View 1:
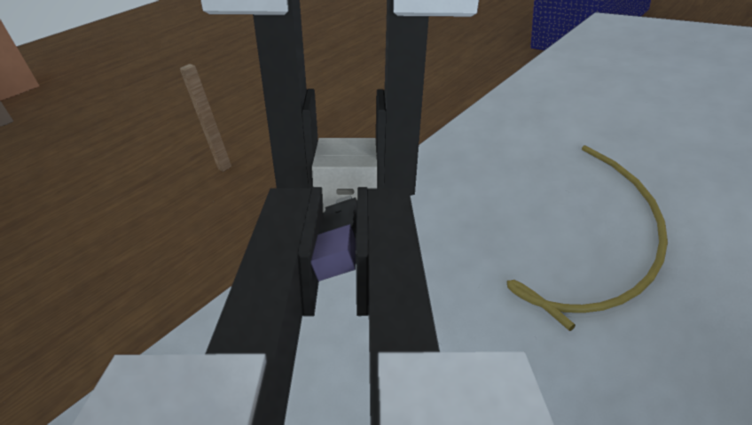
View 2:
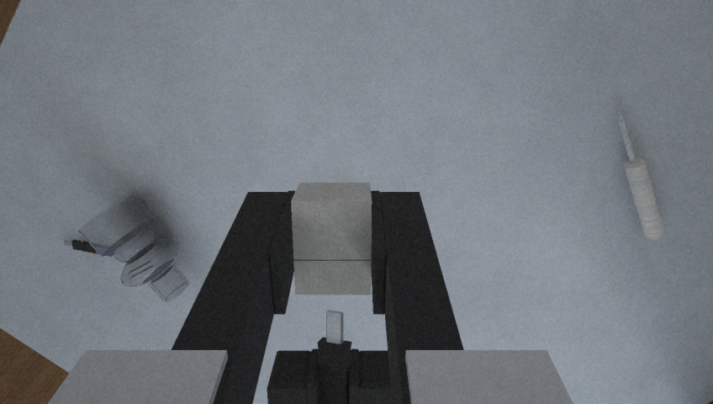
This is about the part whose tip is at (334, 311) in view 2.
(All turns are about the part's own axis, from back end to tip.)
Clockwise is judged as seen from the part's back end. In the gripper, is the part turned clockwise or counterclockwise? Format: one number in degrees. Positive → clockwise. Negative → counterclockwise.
-19

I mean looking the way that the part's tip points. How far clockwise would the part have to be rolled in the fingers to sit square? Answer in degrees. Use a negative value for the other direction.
19

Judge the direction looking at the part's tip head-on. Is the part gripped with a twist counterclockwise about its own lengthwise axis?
No

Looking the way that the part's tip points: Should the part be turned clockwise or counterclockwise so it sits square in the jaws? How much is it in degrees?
Clockwise, 19°
